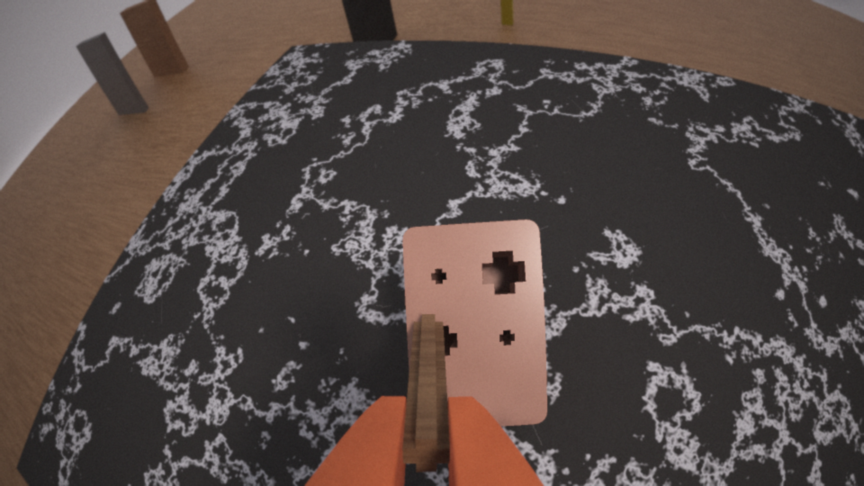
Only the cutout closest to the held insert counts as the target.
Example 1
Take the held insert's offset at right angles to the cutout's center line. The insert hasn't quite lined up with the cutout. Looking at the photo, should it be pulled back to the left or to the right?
It should be pulled back to the right.
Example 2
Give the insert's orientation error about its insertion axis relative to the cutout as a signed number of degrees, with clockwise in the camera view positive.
4°
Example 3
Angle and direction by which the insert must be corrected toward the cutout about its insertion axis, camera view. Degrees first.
4° counterclockwise
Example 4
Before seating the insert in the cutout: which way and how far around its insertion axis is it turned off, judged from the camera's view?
clockwise 4°
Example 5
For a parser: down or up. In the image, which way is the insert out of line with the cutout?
up
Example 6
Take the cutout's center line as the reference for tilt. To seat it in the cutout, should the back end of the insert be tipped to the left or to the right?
left
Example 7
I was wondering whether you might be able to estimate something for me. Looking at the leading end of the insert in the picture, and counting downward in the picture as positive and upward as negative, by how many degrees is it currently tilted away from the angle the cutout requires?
-20°
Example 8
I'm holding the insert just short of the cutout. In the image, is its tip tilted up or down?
Up
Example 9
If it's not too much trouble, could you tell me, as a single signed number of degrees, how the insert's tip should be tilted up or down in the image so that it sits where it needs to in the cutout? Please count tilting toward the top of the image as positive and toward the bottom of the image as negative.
-20°
